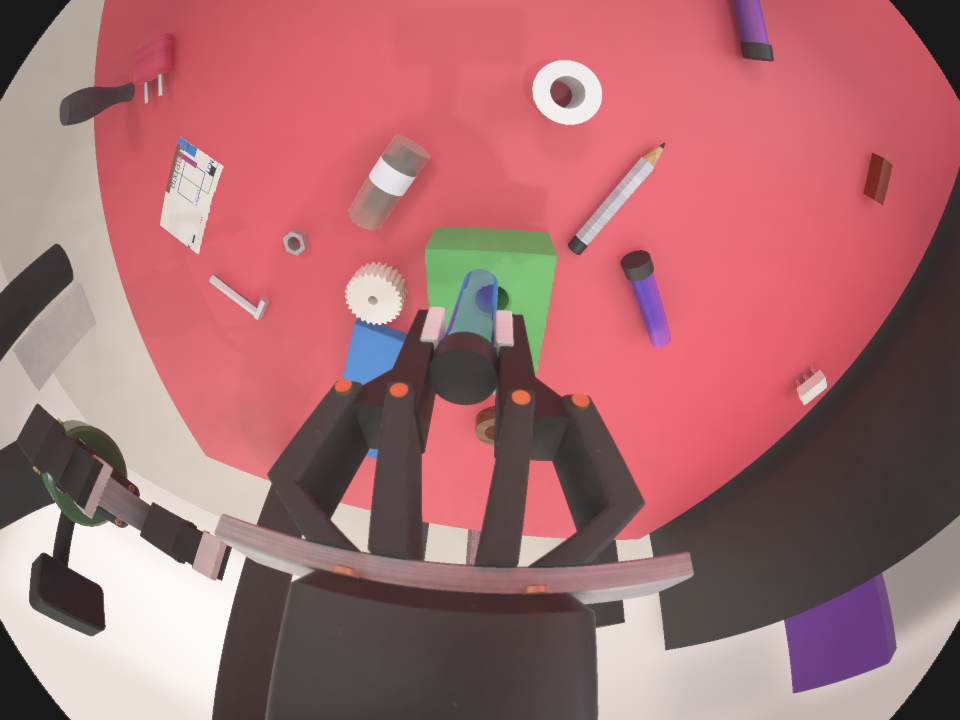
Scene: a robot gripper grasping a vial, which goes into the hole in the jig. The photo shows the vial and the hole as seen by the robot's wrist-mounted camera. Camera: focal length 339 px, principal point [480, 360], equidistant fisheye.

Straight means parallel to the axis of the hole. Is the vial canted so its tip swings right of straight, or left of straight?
Right
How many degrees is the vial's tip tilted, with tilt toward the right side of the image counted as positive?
2°
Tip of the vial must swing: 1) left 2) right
1
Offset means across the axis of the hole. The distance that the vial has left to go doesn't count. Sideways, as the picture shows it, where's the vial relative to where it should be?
Too far left
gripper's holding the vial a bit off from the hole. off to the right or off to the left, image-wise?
to the left
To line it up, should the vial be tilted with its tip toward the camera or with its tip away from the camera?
Tilt it 8° with its tip toward the camera.
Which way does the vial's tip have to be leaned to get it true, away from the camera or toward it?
Toward
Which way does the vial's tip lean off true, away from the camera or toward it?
Away
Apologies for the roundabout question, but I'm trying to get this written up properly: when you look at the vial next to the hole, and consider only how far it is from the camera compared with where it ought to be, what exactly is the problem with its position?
It's too close to the camera
